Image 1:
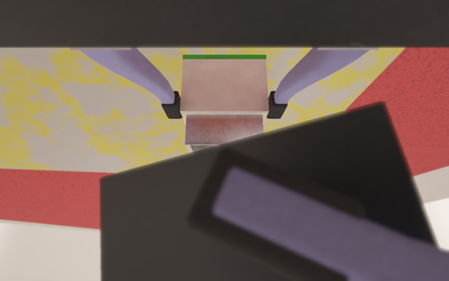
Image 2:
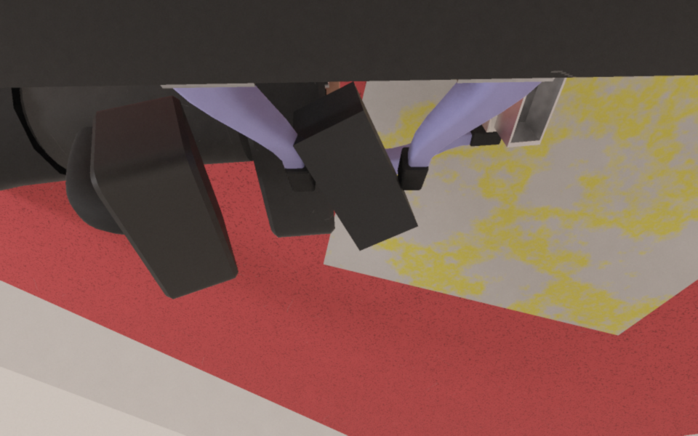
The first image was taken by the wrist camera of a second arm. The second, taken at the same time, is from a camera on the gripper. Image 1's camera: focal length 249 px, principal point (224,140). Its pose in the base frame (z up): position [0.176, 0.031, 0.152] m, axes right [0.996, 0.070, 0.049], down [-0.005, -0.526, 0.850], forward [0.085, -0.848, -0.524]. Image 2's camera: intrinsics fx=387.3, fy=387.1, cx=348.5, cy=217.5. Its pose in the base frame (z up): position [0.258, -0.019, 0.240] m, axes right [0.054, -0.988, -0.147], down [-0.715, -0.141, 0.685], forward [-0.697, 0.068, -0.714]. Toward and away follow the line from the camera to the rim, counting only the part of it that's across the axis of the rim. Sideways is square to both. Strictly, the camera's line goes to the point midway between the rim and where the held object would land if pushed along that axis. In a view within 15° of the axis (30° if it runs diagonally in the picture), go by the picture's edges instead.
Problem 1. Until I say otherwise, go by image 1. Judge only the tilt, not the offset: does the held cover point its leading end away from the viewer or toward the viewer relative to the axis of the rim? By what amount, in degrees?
0.0°
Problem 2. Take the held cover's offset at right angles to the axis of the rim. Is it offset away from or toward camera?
Toward
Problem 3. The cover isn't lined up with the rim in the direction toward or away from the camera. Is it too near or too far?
Too near
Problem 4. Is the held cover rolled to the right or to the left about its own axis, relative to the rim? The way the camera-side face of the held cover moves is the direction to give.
Left
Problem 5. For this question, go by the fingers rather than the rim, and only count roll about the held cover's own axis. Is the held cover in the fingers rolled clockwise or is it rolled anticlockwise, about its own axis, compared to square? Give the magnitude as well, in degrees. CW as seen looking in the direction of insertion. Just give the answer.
Anticlockwise, 24.1°
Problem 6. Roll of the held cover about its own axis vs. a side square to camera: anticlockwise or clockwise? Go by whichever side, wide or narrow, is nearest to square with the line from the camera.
Anticlockwise
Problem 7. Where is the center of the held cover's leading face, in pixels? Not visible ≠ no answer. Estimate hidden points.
(237,157)
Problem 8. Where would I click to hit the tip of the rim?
(224,148)
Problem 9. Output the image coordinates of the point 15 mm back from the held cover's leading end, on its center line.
(253,246)
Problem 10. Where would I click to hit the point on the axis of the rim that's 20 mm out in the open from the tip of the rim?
(224,189)
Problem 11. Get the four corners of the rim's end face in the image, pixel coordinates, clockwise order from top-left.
(184,144), (264,144), (259,152), (189,152)
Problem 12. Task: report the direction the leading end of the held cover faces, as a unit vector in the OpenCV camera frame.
[-0.16, -0.94, 0.29]
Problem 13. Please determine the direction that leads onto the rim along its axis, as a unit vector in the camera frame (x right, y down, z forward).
[0.00, -0.96, 0.29]
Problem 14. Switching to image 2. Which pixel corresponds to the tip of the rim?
(537,107)
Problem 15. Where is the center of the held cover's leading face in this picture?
(352,152)
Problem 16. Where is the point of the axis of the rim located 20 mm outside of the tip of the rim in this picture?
(562,136)
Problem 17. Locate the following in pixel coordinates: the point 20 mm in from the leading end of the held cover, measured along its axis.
(360,183)
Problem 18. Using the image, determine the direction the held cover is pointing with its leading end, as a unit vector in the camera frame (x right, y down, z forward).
[-0.10, -0.60, 0.79]
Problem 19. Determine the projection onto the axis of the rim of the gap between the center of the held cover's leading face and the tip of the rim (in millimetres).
22 mm
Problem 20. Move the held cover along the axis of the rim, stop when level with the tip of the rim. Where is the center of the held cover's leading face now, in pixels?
(345,117)
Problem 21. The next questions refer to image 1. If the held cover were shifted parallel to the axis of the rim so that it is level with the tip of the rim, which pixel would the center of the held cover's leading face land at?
(235,52)
